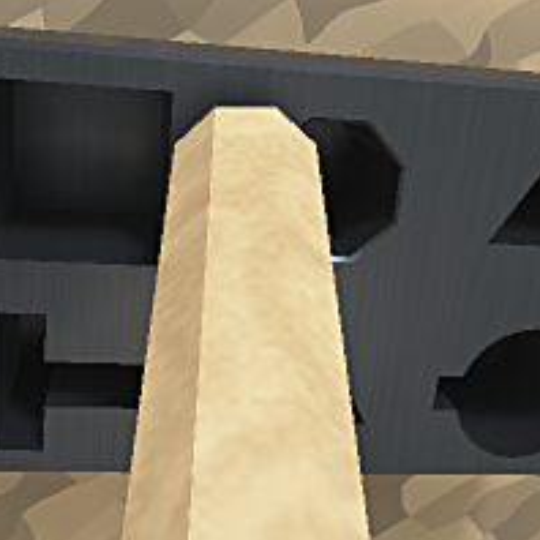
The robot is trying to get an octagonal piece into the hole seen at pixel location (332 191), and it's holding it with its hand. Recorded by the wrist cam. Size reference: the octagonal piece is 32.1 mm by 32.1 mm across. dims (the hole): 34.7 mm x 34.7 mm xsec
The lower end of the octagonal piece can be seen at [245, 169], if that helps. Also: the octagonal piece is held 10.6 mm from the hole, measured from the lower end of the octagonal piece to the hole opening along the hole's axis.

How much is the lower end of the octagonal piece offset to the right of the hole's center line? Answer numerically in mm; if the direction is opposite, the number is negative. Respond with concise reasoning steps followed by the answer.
Leading end at [245, 169], hole at [332, 191]
Gap along the axis ≈ 10.6 mm
Pushed straight in, it lands at [239, 161]
Its miss has a component of 92.8 px to the left
Scale that way ≈ 3.96 px/mm
Offset = 92.8 / 3.96 = 23.4 mm
Answer: -23.4
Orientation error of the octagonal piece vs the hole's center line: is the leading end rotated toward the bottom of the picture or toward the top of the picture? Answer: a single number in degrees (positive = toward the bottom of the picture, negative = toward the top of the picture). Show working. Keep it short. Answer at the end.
Leading end at [245, 169]
50 mm back along its center line: [245, 313]
If it were straight, that would be at [281, 227]
The difference has a component of 90.9 px toward the bottom of the picture
At about 5.27 px/mm, that's 90.9 / 5.27 = 17.2 mm
Its rear end leans asin(17.2 / 50) = 20° that way, so its leading end points toward the top of the picture
Answer: -20
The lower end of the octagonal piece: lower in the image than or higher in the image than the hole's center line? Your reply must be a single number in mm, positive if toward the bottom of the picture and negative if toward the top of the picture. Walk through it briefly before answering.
Leading end at [245, 169], hole at [332, 191]
Gap along the axis ≈ 10.6 mm
Pushed straight in, it lands at [239, 161]
Its miss has a component of 33.3 px toward the top of the picture
Scale that way ≈ 3.94 px/mm
Offset = 33.3 / 3.94 = 8.5 mm
Answer: -8.5
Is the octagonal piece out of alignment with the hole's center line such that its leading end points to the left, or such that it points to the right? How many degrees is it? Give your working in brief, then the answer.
Leading end at [245, 169]
50 mm back along its center line: [245, 313]
If it were straight, that would be at [281, 227]
The difference has a component of 33.0 px to the left
At about 5.52 px/mm, that's 33.0 / 5.52 = 6.0 mm
Its rear end leans asin(6.0 / 50) = 7° that way, so its leading end points to the right
Answer: 7° right
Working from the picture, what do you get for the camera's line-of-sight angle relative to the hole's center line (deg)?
19
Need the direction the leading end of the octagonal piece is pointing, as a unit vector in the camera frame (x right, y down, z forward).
[0.00, -0.62, 0.79]
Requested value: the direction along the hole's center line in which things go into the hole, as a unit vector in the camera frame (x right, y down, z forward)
[-0.13, -0.30, 0.94]
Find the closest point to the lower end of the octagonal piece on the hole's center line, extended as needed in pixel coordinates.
[342, 201]
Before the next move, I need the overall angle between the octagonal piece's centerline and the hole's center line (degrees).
21
